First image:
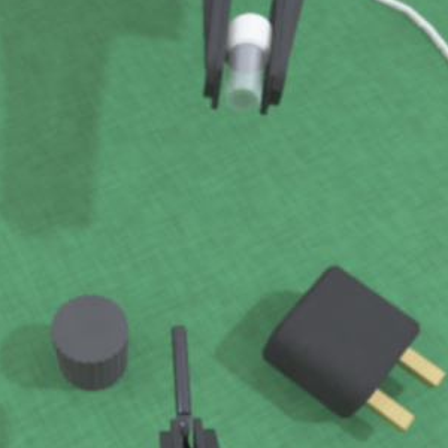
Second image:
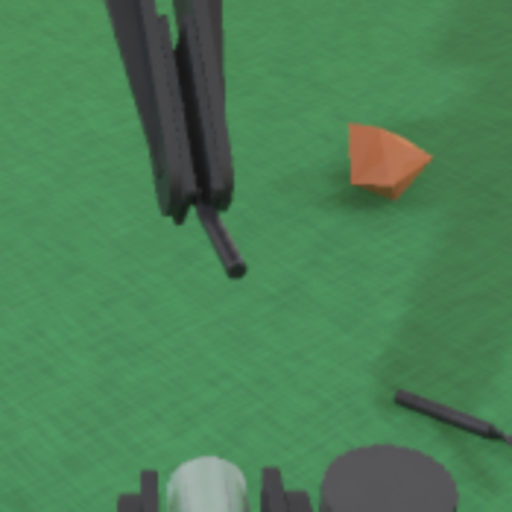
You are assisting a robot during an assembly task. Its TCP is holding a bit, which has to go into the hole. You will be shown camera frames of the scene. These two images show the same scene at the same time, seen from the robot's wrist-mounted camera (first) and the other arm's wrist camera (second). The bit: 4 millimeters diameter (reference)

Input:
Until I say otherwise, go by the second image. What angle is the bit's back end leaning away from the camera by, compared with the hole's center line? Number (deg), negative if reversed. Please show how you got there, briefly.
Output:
Leading end at [237, 271]
30 mm back along its center line: [200, 201]
If it were straight, that would be at [224, 211]
The difference has a component of 15.4 px closer to the camera
At about 4.64 px/mm, that's 15.4 / 4.64 = 3.3 mm
Its back end leans asin(3.3 / 30) = 6° that way, so its leading end points farther from the camera
=> -6

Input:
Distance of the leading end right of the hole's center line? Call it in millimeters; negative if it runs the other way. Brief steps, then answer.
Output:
Leading end at [237, 271], hole at [206, 487]
Gap along the axis ≈ 69.9 mm
Pushed straight in, it lands at [285, 490]
Its miss has a component of 77.1 px right
Scale that way ≈ 7.71 px/mm
Offset = 77.1 / 7.71 = 10.0 mm
=> +10.0

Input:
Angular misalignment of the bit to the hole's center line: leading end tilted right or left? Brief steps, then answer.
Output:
Leading end at [237, 271]
30 mm back along its center line: [200, 201]
If it were straight, that would be at [224, 211]
The difference has a component of 22.4 px left
At about 4.93 px/mm, that's 22.4 / 4.93 = 4.5 mm
Its back end leans asin(4.5 / 30) = 9° that way, so its leading end points right
=> Right

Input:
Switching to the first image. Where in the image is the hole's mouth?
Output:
[242, 101]

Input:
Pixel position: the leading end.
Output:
[178, 327]

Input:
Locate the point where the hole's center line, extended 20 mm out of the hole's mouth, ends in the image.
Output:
[235, 162]

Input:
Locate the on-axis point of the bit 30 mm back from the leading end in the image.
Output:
[185, 438]

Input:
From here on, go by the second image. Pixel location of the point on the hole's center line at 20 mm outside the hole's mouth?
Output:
[197, 409]

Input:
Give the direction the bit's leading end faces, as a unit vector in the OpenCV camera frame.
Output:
[0.18, 0.58, -0.80]

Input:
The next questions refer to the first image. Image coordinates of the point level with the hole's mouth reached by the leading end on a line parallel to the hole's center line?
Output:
[206, 98]

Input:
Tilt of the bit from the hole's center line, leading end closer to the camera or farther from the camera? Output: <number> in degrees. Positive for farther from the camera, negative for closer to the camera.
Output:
+5

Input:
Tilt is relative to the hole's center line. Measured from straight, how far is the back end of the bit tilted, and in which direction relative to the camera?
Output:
5°, toward the camera
